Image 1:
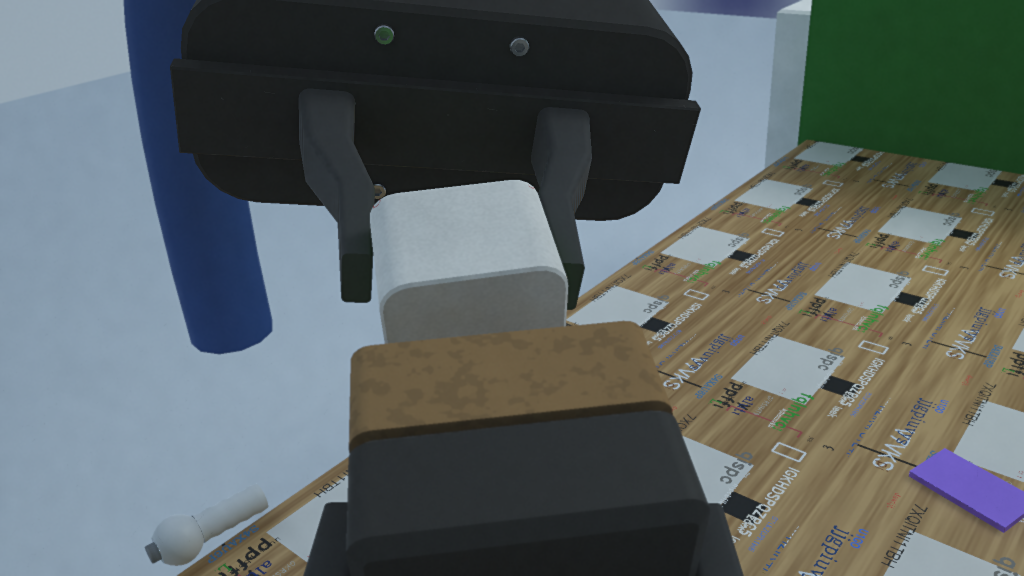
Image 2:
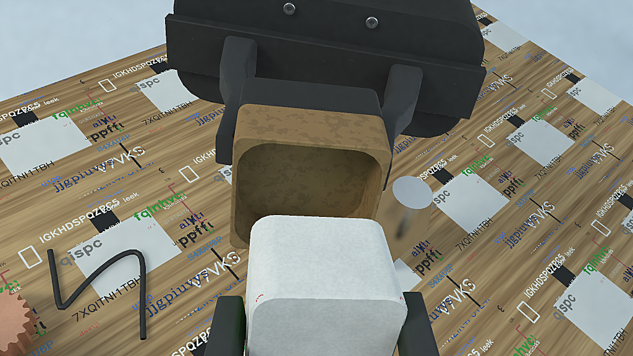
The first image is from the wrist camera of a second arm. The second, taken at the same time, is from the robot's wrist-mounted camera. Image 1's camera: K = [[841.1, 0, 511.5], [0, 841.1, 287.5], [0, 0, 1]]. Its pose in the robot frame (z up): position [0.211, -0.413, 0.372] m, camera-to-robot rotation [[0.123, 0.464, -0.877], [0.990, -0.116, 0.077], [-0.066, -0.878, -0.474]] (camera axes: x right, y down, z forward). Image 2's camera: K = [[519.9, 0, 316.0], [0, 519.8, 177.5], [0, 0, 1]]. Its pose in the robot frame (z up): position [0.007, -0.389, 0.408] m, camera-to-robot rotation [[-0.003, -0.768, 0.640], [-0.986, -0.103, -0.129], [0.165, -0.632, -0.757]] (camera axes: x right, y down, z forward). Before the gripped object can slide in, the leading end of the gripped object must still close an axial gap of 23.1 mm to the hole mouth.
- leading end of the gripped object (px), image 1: x=477, y=343
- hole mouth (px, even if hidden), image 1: x=500, y=430
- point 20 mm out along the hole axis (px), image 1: x=487, y=348
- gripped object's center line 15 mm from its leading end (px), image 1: x=465, y=288
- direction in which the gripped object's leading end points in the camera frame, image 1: [0.19, 0.68, -0.71]
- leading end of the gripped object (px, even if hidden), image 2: x=312, y=265
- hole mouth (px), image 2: x=305, y=203
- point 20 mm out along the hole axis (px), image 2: x=307, y=253
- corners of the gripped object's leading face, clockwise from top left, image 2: x=254, y=214, x=384, y=219, x=361, y=308, x=246, y=306
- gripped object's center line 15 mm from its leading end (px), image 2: x=318, y=309
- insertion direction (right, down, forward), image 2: [-0.03, -0.63, 0.77]
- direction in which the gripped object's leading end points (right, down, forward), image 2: [-0.10, -0.57, 0.82]
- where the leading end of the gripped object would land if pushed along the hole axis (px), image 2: x=310, y=206
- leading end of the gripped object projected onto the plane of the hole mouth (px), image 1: x=491, y=437
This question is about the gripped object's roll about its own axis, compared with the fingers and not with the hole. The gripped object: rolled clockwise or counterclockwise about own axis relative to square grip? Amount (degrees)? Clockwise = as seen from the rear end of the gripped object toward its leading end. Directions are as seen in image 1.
9° clockwise
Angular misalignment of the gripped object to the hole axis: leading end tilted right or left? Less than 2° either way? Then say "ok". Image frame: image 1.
right
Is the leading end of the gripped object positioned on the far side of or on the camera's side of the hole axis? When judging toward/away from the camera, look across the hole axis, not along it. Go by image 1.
far side
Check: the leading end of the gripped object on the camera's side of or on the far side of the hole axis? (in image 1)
far side
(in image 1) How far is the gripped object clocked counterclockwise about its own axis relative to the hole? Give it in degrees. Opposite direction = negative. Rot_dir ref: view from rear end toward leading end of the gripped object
0
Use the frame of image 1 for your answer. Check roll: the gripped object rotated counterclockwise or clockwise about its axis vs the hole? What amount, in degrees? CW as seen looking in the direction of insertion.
0°
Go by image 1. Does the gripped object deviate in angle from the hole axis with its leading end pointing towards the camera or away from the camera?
away
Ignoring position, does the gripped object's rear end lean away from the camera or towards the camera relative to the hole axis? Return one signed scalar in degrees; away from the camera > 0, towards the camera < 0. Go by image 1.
-5
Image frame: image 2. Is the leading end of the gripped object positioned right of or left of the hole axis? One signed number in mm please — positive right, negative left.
1.3
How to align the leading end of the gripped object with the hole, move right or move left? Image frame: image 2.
left
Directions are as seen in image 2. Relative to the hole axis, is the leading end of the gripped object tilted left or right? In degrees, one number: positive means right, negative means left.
-4
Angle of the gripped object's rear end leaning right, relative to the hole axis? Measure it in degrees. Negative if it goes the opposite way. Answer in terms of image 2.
4
